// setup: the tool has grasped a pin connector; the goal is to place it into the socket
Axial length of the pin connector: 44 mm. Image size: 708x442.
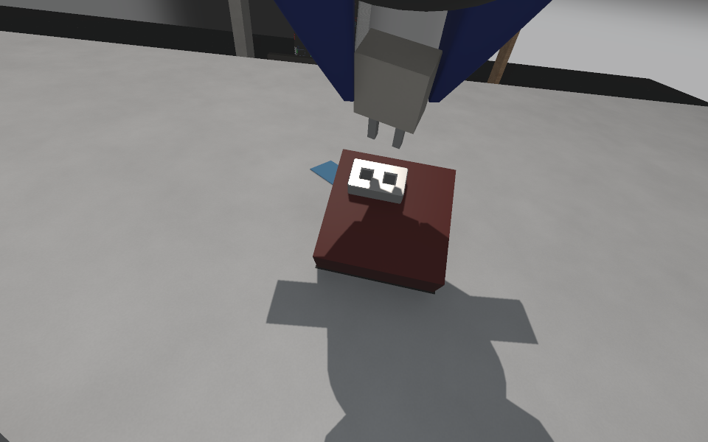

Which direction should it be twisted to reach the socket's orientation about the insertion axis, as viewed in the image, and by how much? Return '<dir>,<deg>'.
counterclockwise,13
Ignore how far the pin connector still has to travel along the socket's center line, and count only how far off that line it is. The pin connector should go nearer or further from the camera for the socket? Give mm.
Nearer, 6.7 mm.
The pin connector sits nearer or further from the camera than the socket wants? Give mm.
Further, 6.7 mm.
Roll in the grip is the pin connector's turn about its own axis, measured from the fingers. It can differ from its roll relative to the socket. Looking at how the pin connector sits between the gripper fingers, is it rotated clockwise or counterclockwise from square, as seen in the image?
Clockwise
